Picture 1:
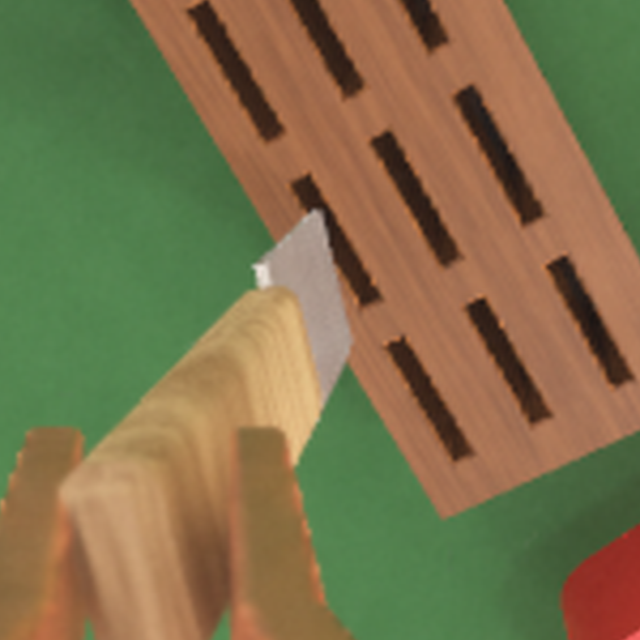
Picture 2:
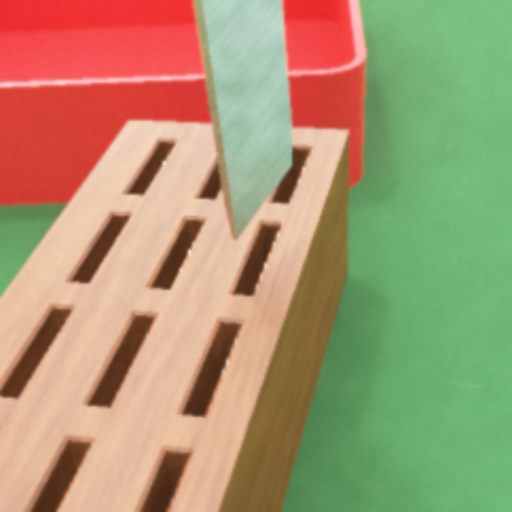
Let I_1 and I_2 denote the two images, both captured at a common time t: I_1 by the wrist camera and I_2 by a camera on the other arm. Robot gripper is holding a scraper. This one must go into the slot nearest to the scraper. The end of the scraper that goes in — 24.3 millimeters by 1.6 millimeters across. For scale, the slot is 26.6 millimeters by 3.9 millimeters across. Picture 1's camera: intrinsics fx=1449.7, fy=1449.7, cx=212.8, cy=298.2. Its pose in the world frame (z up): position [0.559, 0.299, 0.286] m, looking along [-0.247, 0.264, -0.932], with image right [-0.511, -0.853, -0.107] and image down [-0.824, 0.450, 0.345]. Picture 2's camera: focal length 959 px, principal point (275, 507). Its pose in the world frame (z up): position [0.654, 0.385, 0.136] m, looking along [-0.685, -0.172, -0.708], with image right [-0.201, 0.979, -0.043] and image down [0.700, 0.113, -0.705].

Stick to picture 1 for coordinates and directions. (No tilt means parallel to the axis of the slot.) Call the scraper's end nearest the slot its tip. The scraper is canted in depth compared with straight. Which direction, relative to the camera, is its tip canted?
Away from the camera
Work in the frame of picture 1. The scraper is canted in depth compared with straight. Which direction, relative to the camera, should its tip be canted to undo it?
Toward the camera
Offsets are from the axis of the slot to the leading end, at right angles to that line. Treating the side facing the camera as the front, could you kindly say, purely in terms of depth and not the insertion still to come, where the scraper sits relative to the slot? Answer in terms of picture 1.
Behind it
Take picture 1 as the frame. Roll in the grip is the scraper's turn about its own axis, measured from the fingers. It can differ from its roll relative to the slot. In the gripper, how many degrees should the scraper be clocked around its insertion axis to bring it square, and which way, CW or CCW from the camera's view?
14° CW
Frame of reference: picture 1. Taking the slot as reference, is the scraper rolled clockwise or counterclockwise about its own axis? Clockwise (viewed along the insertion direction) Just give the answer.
clockwise
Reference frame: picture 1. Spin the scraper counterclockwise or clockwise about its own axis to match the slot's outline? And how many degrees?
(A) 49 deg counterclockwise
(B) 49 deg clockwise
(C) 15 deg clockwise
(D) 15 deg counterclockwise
D
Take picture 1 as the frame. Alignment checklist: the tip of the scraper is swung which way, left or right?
right
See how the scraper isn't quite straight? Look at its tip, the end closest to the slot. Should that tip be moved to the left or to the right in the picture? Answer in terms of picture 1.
Left
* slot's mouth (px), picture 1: (336, 242)
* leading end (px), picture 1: (334, 275)
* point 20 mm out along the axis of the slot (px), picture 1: (332, 279)
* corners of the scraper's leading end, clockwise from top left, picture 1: (316, 210), (320, 209), (351, 340), (347, 341)
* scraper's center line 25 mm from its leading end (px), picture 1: (315, 302)
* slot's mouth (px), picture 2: (257, 256)
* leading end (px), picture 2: (263, 201)
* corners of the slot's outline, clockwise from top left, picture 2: (261, 221), (280, 223), (251, 294), (231, 292)
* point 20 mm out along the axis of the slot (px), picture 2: (250, 157)
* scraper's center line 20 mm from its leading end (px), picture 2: (252, 104)
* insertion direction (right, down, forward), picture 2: [0.04, 0.71, 0.71]
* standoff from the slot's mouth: 11 mm
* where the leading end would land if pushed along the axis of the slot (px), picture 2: (266, 250)
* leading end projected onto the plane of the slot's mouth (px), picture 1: (335, 256)
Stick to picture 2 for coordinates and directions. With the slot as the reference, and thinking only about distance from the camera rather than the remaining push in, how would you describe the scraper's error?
Further from the camera than the target
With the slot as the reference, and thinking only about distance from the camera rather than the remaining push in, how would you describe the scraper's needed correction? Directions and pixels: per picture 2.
Closer to the camera
